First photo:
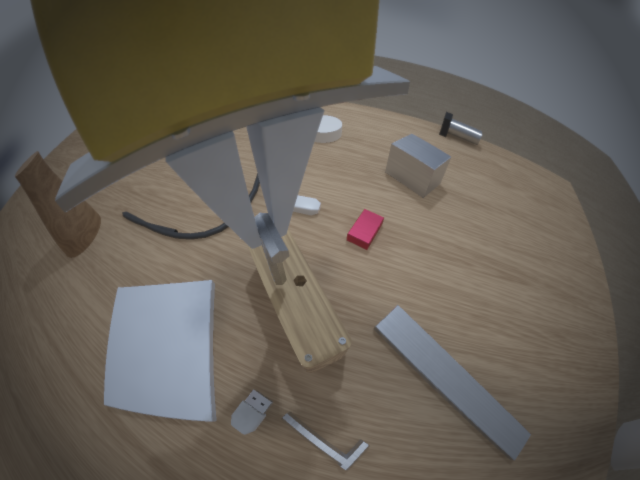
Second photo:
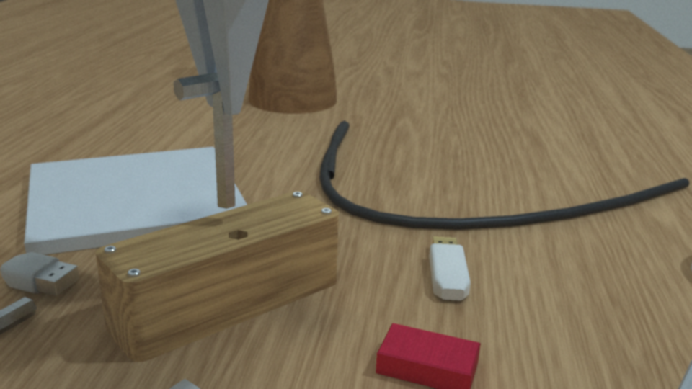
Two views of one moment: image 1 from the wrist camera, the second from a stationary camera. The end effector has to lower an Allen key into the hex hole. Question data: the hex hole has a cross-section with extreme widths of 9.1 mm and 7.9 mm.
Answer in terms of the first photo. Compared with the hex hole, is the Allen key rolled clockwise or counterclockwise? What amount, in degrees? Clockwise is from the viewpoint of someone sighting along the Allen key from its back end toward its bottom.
1 degree counterclockwise
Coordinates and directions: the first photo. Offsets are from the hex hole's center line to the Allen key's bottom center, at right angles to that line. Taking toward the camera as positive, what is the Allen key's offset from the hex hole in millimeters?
1 mm
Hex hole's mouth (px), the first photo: (300, 280)
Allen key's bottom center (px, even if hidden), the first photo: (280, 279)
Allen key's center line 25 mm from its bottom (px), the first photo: (273, 258)
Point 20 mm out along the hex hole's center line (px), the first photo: (297, 265)
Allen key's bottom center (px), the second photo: (226, 205)
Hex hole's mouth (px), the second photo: (238, 234)
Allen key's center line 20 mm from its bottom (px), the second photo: (224, 161)
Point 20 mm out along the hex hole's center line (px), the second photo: (236, 190)
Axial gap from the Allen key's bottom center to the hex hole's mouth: 8 mm
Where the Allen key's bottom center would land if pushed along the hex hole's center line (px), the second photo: (227, 222)
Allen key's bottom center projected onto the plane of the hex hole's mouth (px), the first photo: (281, 285)
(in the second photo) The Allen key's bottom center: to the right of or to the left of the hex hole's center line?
Left
